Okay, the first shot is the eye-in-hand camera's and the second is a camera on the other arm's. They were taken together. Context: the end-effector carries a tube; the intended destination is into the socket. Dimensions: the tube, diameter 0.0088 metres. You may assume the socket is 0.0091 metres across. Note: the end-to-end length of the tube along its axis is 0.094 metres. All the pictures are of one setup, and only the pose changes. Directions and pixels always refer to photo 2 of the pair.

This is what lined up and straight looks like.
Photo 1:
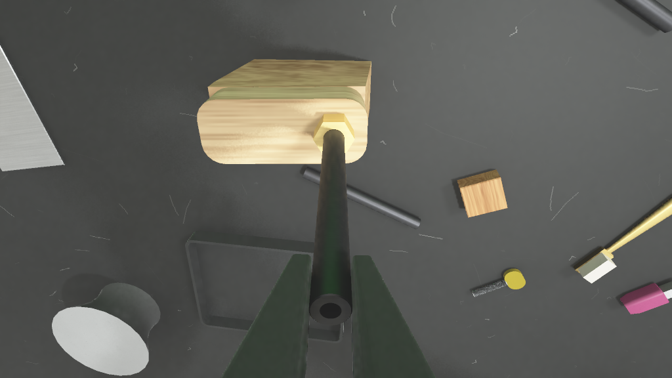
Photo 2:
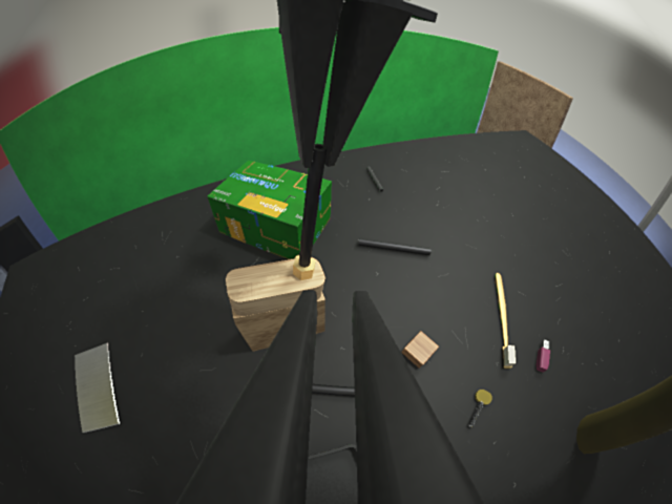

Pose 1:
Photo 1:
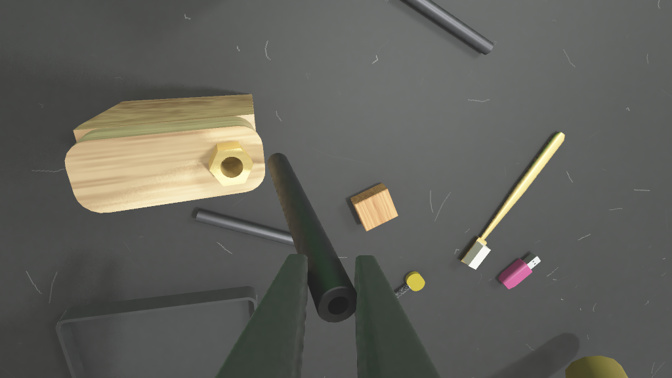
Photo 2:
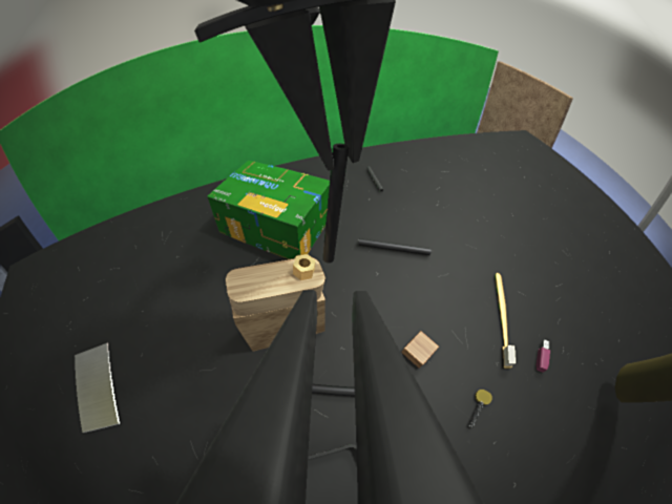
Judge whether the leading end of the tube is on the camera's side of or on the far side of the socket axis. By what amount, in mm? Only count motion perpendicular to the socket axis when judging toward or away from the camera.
7 mm to the far side

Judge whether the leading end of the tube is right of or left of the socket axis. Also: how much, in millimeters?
17 mm right

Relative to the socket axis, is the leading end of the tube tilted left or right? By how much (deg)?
4° right
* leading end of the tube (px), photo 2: [328, 258]
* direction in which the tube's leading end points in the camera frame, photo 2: [-0.10, 0.68, 0.73]

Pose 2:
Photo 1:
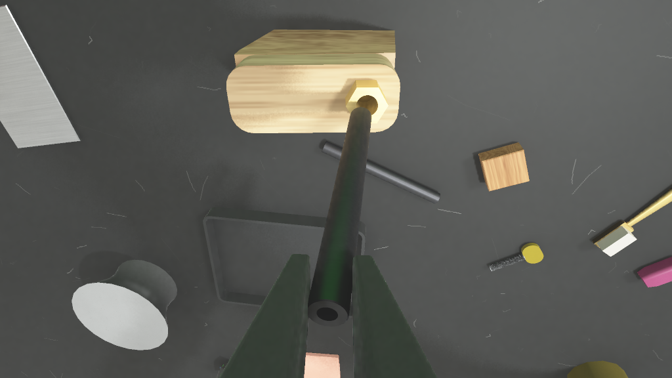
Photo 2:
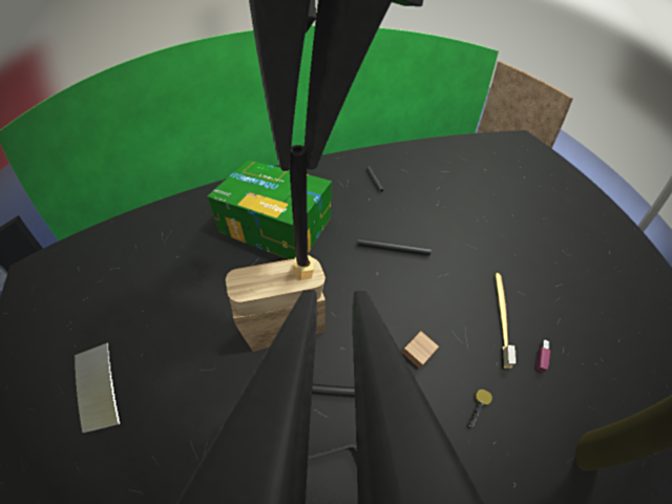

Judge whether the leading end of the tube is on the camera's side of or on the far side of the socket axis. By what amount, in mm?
4 mm to the camera's side

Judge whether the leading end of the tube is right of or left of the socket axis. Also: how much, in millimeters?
2 mm left

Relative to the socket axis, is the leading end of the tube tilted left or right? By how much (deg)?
5° right
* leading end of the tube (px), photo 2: [302, 261]
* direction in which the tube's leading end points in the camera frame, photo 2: [-0.07, 0.61, 0.79]

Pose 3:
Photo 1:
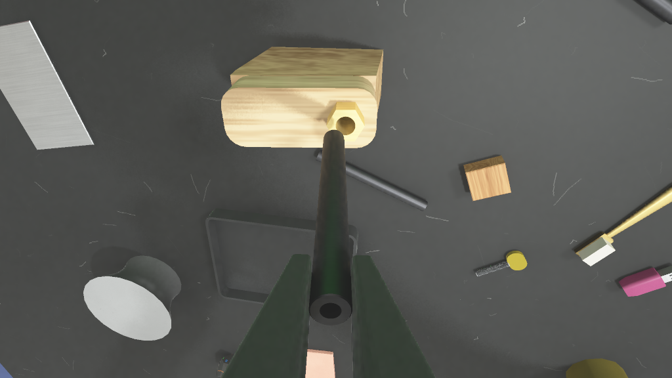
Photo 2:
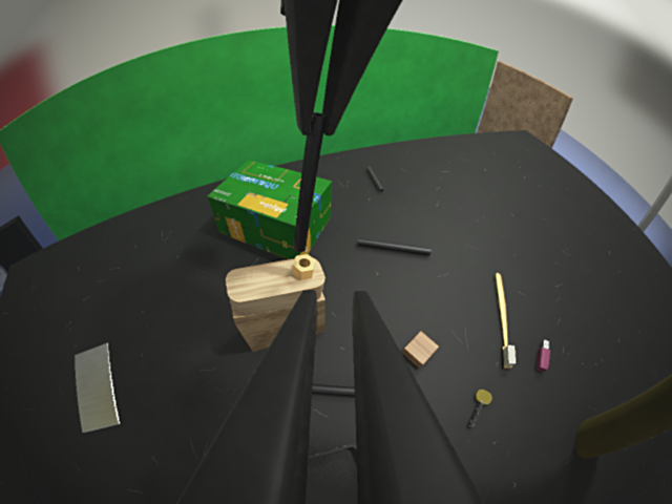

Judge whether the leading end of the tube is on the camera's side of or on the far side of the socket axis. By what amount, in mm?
1 mm to the camera's side

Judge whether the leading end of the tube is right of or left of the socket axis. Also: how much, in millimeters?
5 mm left

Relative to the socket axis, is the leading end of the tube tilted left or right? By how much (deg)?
1° left
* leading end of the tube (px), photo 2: [299, 248]
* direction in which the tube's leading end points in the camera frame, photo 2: [-0.18, 0.73, 0.66]

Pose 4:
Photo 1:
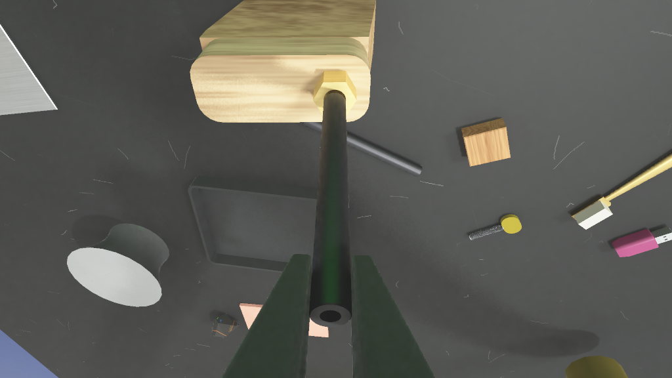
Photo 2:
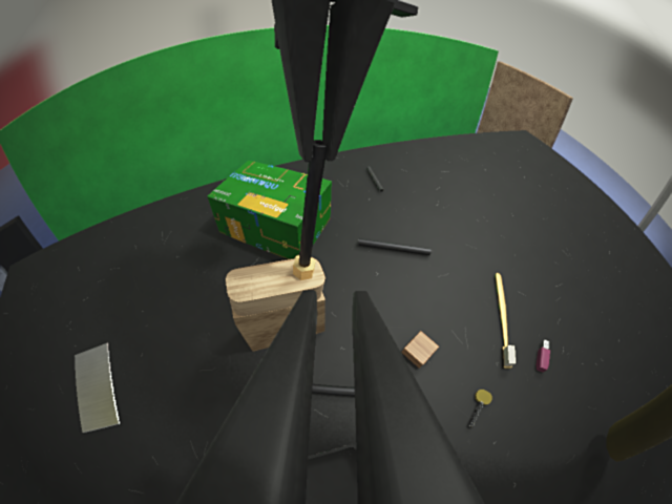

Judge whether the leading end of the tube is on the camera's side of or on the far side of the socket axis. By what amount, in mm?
0 mm

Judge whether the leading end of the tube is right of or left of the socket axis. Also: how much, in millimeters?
0 mm

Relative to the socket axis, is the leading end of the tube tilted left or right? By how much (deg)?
0°
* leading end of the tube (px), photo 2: [304, 260]
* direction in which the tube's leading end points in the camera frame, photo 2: [-0.16, 0.69, 0.71]
